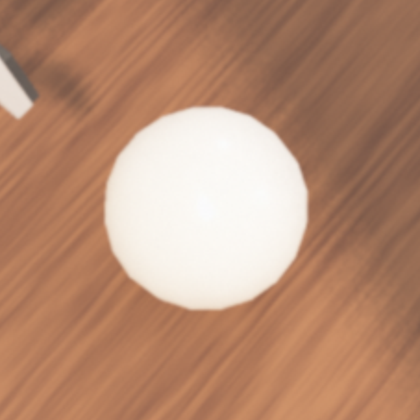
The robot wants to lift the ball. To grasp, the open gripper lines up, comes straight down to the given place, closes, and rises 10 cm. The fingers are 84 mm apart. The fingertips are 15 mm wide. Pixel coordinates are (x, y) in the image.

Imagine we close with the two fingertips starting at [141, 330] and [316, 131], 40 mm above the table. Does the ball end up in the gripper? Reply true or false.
true
